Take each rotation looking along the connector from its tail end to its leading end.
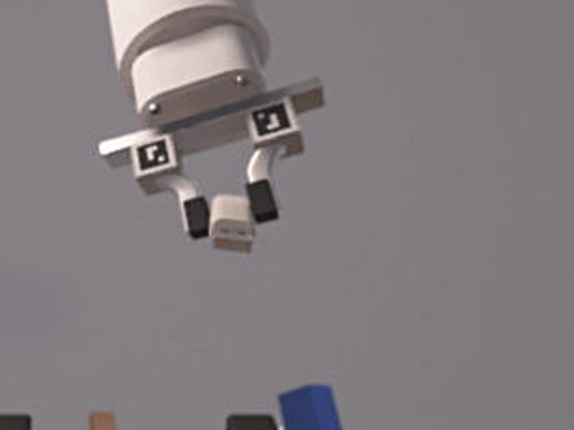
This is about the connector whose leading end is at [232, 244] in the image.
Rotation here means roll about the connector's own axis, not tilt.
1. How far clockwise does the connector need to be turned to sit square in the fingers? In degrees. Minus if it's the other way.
23

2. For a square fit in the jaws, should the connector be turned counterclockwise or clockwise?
Clockwise
